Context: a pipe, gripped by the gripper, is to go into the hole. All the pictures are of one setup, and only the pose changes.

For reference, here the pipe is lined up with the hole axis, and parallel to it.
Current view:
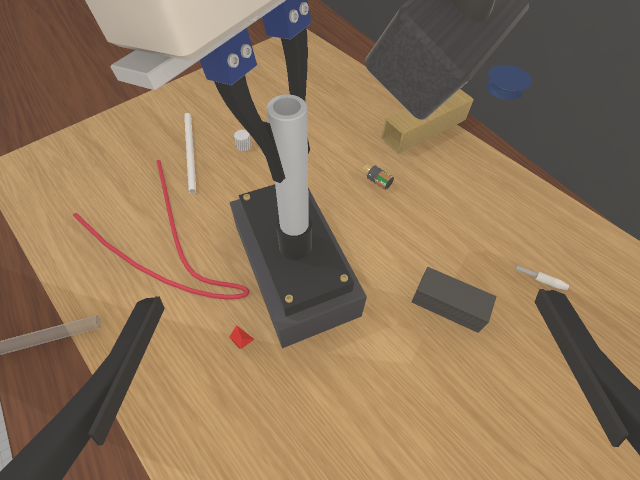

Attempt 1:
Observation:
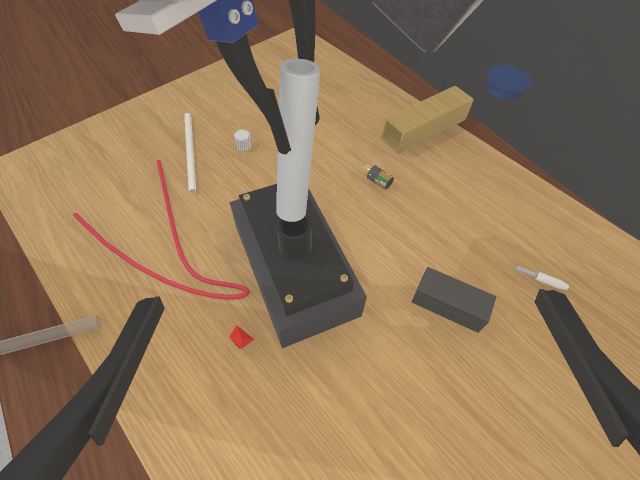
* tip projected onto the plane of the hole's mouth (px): (291, 222)

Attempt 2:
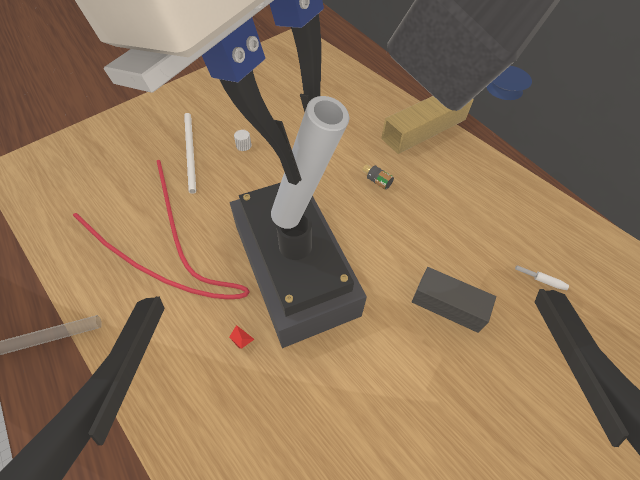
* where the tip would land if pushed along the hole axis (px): (287, 228)

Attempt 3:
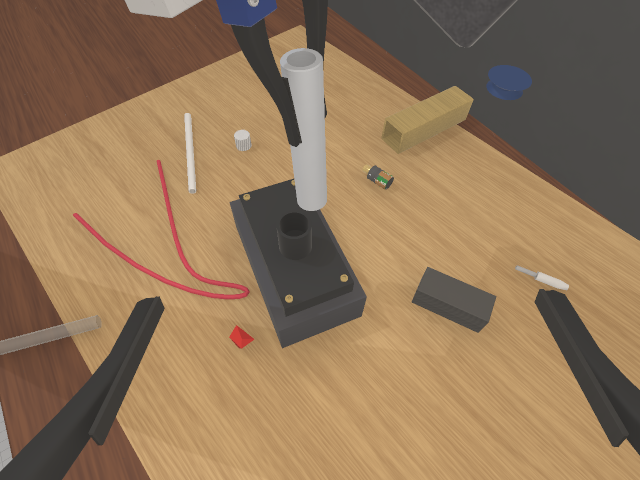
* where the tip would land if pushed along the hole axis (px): (312, 217)

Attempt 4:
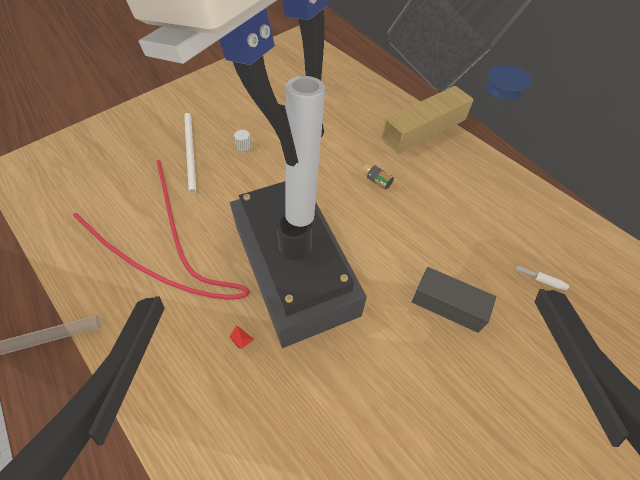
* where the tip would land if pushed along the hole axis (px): (300, 218)

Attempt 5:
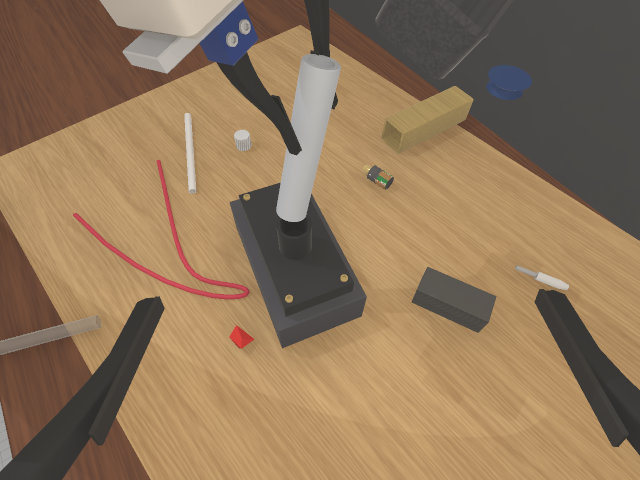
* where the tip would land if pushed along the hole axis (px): (292, 226)

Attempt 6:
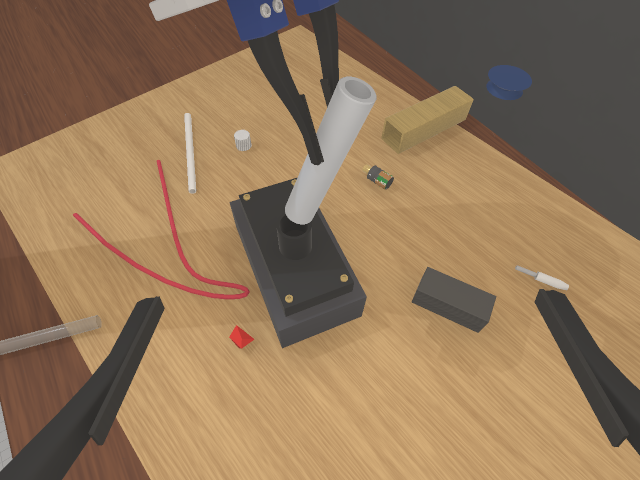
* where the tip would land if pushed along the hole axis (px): (299, 224)

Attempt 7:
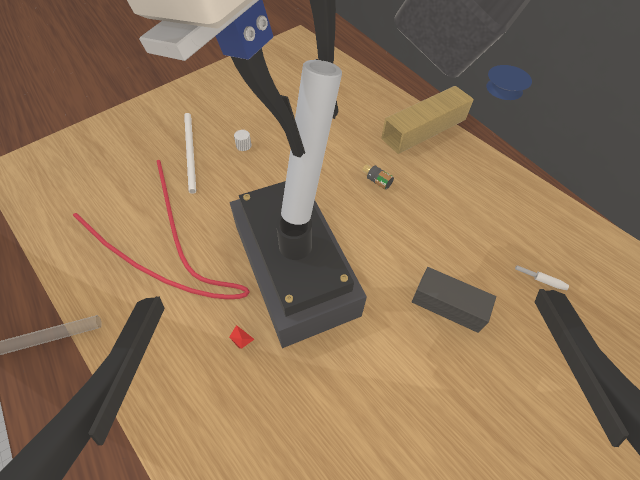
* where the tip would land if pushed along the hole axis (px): (296, 225)
